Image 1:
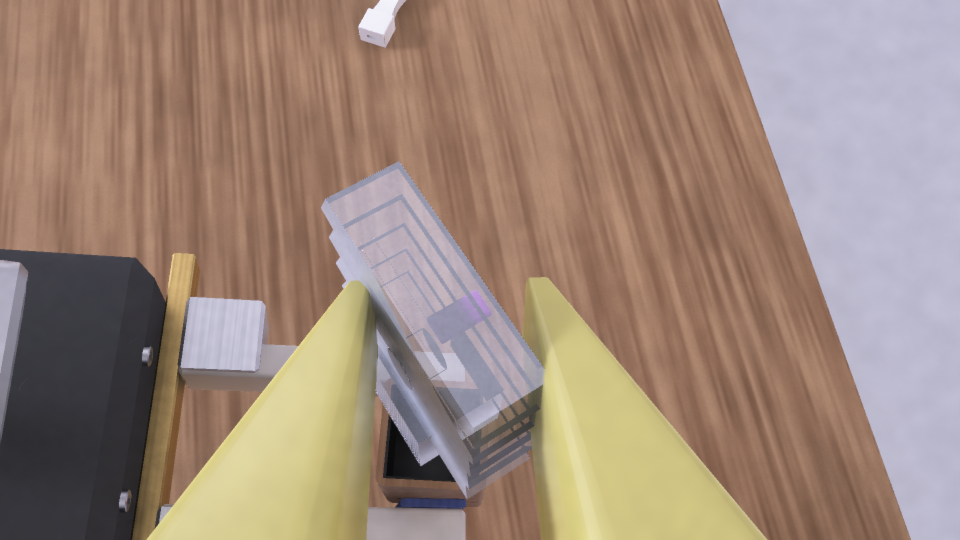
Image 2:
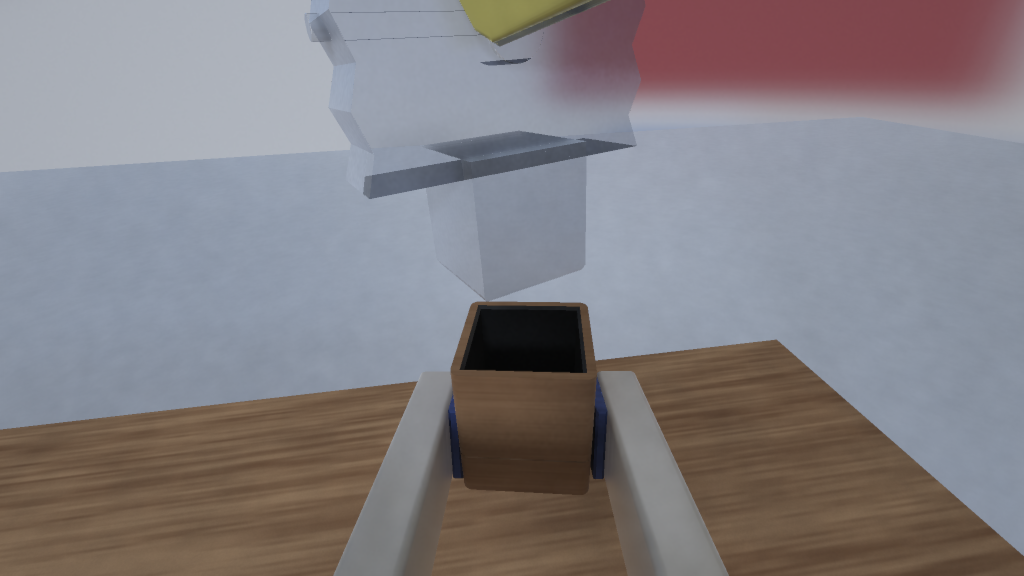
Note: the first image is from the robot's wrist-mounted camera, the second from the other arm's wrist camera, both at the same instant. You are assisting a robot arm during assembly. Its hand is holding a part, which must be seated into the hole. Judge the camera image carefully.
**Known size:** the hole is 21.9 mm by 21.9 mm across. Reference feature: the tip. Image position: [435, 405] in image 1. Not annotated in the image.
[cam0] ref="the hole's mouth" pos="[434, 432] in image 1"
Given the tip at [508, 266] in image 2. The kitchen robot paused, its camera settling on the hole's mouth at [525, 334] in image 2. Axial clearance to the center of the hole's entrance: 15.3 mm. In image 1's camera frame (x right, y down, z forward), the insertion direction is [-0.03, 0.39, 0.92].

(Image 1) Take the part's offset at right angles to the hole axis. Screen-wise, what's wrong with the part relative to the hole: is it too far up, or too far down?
It's too far up on the screen.
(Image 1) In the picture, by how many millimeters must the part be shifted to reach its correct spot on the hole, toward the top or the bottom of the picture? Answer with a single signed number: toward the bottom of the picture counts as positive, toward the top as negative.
+3.1 mm
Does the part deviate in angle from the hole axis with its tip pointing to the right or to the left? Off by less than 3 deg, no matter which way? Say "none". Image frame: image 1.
none
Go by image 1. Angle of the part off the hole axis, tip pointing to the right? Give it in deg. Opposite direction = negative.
-1
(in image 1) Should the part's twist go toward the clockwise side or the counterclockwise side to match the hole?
clockwise
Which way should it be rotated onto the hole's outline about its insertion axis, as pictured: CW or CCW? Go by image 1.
CW
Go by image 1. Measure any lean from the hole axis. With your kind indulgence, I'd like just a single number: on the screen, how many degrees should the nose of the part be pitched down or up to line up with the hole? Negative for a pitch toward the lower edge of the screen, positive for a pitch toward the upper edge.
+2°
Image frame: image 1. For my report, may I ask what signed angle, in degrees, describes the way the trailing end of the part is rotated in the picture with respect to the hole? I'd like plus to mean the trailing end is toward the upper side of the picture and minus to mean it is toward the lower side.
+2°
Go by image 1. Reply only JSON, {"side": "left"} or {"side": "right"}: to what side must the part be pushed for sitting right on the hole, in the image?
{"side": "left"}
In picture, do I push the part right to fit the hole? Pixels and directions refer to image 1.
No
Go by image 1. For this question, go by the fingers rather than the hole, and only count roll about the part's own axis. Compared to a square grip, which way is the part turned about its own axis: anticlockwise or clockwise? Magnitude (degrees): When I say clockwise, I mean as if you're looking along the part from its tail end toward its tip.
Anticlockwise, 31 deg
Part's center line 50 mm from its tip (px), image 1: [434, 327]
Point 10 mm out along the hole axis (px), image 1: [433, 423]
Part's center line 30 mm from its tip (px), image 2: [495, 96]
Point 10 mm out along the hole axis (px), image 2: [524, 292]
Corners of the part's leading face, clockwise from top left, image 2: [440, 263], [524, 239], [581, 269], [486, 301]
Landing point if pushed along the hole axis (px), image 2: [510, 333]
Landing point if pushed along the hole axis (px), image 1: [437, 420]
